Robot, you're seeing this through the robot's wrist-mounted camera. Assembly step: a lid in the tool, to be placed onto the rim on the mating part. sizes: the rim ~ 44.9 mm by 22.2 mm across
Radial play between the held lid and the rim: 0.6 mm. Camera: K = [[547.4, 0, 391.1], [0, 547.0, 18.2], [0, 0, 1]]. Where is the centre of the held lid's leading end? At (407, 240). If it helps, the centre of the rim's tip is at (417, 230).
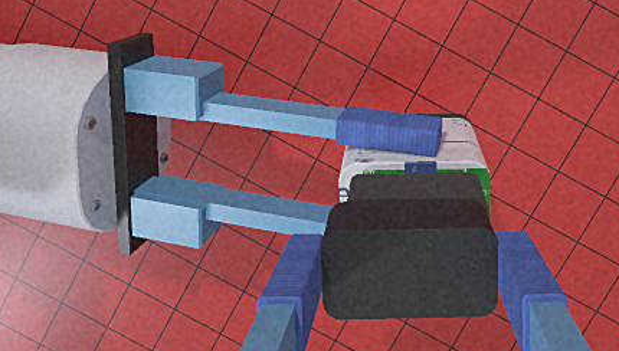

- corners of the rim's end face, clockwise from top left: (345, 199), (487, 197), (487, 260), (347, 262)
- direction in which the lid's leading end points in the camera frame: [0.00, -0.09, 1.00]
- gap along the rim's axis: 5.3 mm
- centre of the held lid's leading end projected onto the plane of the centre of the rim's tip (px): (407, 230)
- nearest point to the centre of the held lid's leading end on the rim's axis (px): (417, 240)

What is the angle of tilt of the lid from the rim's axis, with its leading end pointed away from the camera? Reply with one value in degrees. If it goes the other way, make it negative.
+6

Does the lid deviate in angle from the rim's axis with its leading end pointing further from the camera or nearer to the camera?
further

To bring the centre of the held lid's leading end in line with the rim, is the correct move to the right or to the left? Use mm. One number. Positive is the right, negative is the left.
+3.1
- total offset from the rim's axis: 3.1 mm
